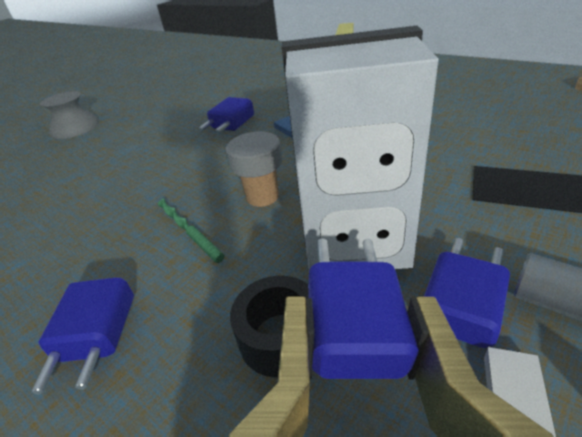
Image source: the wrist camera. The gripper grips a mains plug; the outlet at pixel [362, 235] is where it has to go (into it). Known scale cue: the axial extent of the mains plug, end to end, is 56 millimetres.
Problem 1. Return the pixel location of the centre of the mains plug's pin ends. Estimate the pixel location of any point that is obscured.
(344, 241)

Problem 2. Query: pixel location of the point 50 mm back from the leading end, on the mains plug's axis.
(362, 348)

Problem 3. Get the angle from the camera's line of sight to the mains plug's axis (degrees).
43.7 degrees

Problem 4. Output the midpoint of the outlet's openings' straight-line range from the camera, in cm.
18.3 cm

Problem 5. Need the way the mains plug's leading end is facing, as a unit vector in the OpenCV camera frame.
[0.00, -0.63, 0.77]

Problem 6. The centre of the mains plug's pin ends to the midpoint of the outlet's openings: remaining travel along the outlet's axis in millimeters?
16.1 mm

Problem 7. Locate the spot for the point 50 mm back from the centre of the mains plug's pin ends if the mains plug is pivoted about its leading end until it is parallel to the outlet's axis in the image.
(360, 347)

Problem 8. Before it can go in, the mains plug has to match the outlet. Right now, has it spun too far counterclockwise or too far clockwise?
clockwise

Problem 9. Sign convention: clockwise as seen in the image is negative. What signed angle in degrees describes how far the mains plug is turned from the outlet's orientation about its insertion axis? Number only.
-6.5

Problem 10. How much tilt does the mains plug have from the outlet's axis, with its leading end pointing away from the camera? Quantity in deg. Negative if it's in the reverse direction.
-1.1

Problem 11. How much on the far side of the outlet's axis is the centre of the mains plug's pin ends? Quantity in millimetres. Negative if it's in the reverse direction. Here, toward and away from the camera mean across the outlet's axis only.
-13.1

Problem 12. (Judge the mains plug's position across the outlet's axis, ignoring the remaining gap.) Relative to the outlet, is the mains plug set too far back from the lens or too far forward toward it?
Too far forward toward the lens, 13.1 mm.
